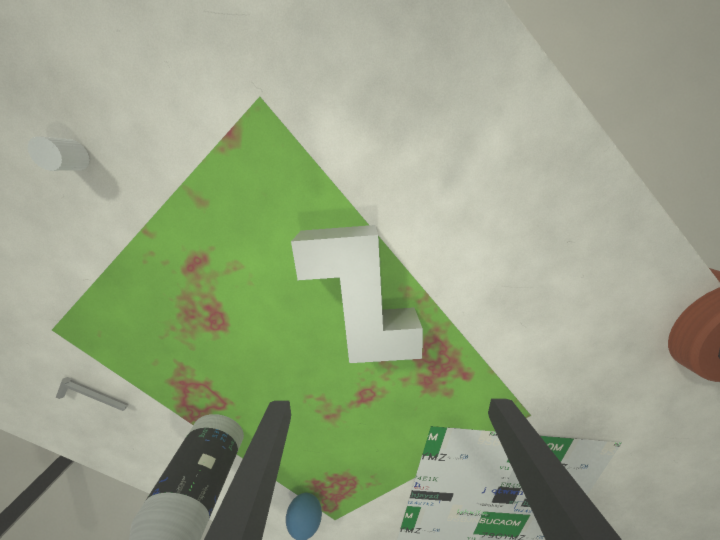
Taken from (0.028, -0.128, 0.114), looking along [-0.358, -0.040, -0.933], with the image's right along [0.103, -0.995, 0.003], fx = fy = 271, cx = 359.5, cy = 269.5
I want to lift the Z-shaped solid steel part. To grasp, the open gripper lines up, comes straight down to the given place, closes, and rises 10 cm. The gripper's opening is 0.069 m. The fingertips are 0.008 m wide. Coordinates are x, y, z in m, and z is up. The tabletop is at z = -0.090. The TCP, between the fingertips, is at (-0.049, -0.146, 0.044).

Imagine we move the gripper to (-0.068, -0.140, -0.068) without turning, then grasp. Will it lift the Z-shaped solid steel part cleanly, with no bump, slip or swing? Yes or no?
Yes
